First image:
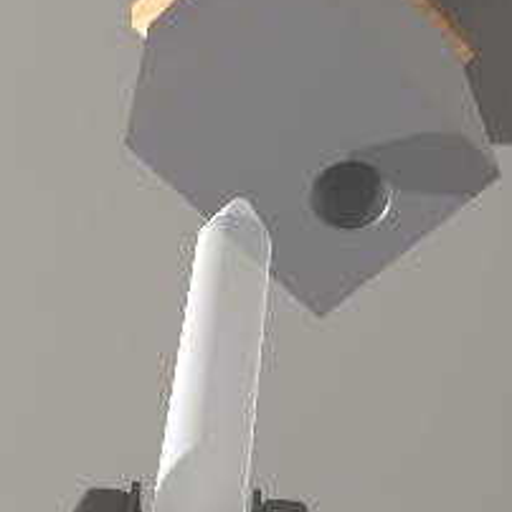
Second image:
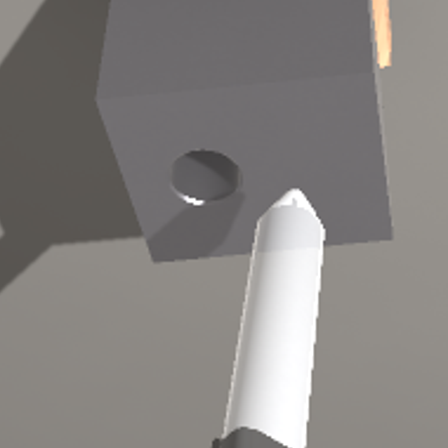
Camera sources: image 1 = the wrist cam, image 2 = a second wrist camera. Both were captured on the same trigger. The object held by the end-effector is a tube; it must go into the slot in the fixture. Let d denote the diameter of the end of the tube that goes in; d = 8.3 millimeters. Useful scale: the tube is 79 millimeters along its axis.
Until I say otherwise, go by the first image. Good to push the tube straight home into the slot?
No. Tilt the tube's back end 4.5° right and 8.4° towards the camera, pivoting on its tip. Move the tube 13.7 mm right and 5.9 mm away from the camera. Then push it straight in.
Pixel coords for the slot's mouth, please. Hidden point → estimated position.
[351, 197]
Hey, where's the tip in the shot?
[239, 204]
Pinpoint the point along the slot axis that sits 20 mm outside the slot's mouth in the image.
[361, 276]
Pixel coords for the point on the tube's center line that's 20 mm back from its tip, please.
[225, 316]
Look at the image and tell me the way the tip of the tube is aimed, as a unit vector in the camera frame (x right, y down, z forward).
[0.01, -0.67, 0.74]
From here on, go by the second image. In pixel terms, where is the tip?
[294, 195]
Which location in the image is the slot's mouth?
[205, 178]
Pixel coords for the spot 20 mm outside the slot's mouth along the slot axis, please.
[198, 287]
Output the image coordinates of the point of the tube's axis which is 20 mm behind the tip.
[281, 299]
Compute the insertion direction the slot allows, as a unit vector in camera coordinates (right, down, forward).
[-0.06, -0.77, 0.64]
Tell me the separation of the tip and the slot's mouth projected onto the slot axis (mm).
11.9
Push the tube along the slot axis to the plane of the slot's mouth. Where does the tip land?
[294, 132]
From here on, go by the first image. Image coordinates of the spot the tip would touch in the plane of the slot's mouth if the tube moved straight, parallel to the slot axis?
[240, 160]
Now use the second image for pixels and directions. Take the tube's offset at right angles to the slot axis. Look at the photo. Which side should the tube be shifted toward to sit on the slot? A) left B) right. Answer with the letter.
A
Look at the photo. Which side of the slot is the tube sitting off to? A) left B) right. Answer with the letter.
B
